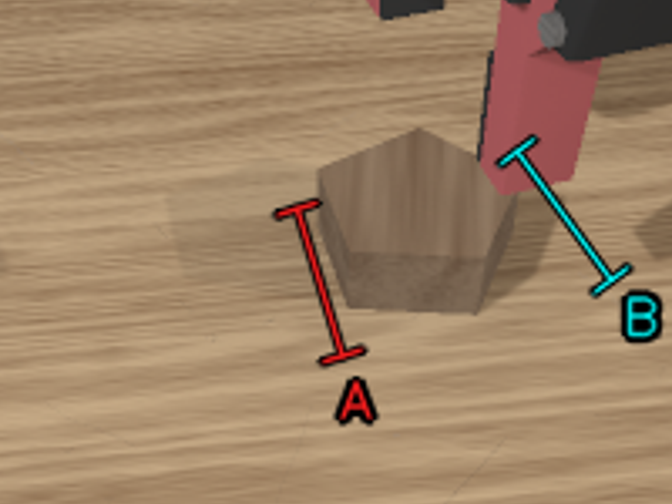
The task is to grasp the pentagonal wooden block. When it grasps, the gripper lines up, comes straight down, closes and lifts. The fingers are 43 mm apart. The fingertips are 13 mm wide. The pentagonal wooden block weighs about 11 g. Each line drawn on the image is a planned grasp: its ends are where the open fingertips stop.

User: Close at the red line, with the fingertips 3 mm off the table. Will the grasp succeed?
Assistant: No
